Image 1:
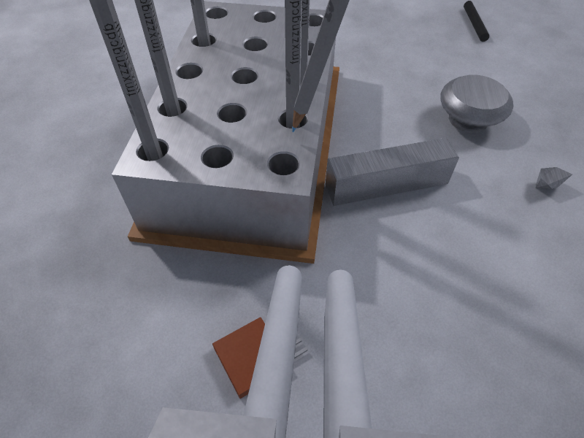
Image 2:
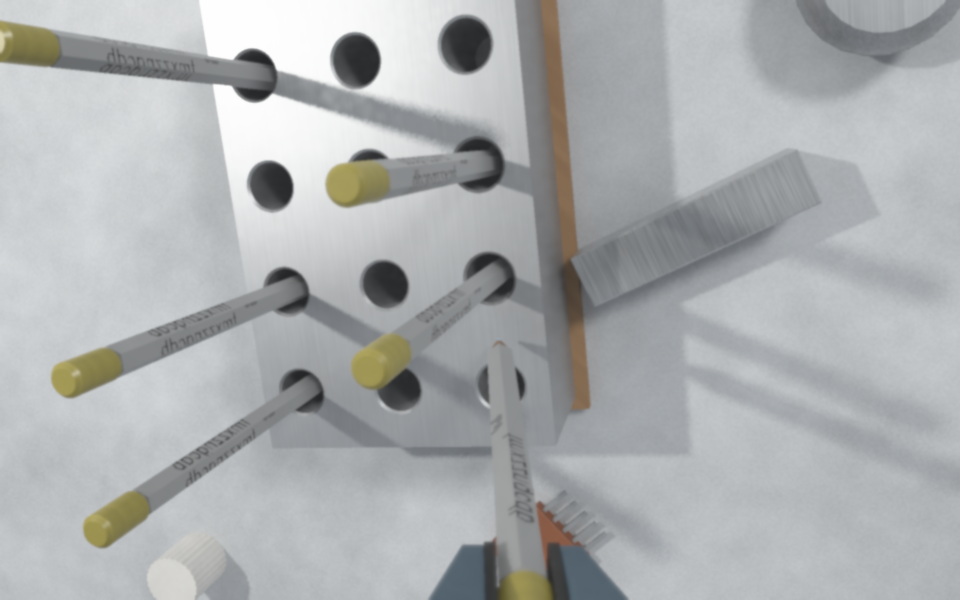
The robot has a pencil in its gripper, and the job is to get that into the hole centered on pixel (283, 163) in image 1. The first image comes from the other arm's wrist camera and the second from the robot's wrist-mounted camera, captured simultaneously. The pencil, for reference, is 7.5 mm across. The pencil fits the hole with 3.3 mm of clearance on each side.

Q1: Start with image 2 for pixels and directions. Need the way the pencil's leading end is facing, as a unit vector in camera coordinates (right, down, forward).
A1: [-0.01, -0.24, 0.97]

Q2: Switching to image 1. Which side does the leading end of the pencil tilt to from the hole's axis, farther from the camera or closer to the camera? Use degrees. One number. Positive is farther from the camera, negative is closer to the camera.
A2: 6

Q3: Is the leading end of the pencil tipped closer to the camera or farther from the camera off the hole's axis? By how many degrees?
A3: 6° farther

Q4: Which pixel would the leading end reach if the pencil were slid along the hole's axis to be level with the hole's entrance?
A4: [292, 140]

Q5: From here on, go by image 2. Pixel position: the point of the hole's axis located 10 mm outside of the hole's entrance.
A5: [493, 397]

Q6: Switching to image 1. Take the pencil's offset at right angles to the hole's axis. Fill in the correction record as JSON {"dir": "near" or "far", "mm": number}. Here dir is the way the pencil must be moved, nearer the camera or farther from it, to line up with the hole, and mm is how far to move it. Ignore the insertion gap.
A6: {"dir": "near", "mm": 15.0}

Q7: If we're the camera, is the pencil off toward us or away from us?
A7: away from us

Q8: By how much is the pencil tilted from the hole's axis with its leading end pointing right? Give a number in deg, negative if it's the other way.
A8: -13

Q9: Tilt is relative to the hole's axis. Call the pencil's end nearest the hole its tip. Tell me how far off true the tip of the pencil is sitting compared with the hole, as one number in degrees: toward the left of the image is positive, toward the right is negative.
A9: 13°

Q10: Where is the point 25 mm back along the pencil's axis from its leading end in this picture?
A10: [306, 93]

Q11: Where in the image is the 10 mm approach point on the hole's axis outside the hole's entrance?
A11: [283, 147]

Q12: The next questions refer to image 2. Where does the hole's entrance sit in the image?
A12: [500, 386]

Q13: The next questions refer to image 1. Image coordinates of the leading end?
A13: [292, 131]

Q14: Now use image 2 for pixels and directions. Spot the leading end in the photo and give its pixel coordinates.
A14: [498, 339]

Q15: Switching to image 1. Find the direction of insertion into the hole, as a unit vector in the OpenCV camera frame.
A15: [0.00, 0.60, 0.80]

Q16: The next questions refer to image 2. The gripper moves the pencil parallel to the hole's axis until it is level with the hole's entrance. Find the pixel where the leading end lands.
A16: [503, 334]

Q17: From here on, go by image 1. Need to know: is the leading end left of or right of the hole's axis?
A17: right

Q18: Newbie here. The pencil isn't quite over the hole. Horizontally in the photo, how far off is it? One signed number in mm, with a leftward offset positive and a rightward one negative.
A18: -4.6 mm

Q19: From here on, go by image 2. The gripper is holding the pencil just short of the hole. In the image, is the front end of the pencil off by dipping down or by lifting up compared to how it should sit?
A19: up

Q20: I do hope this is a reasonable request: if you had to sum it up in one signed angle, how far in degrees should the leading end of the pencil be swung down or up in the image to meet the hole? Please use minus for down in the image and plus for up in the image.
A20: -2°
